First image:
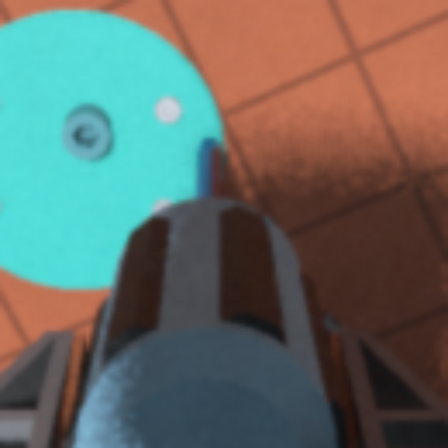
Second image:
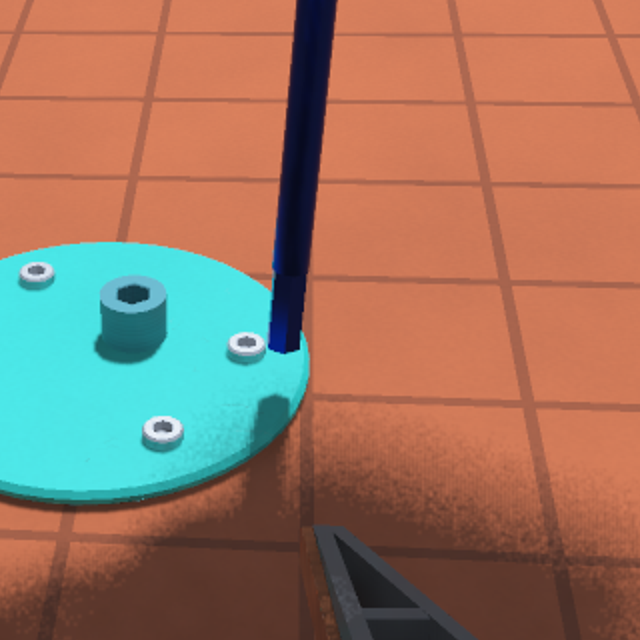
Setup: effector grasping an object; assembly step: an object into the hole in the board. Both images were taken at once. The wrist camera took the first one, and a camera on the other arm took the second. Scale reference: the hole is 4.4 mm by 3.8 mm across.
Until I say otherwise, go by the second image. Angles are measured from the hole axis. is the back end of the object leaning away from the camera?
yes
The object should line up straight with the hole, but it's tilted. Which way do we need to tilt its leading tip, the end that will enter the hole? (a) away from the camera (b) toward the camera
a
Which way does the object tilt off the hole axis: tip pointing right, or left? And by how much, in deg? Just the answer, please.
left, 4°
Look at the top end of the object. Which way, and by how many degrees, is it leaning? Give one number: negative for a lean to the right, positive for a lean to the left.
-4°
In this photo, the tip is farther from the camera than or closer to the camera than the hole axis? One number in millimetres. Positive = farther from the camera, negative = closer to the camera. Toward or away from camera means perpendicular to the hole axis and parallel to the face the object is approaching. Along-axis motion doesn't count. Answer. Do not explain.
-11.6
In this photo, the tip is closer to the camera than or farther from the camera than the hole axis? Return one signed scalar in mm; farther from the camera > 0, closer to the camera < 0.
-11.6
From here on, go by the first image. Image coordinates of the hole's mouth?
(85, 136)
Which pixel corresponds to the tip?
(209, 147)
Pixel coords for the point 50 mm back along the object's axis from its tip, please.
(208, 220)
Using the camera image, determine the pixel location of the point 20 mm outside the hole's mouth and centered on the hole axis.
(74, 177)
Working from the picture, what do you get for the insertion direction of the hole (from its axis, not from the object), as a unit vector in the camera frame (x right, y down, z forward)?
[0.00, -0.34, 0.94]
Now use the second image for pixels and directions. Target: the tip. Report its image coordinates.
(282, 346)
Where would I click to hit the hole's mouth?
(132, 293)
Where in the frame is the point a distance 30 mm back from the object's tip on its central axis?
(307, 95)
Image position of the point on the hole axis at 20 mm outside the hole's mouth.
(127, 147)
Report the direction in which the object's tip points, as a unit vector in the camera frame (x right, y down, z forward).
[-0.03, 0.87, 0.50]
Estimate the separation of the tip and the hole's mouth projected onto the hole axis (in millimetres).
0.4 mm
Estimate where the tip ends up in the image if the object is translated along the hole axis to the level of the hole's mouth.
(282, 349)
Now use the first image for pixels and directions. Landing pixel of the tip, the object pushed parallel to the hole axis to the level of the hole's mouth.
(209, 146)
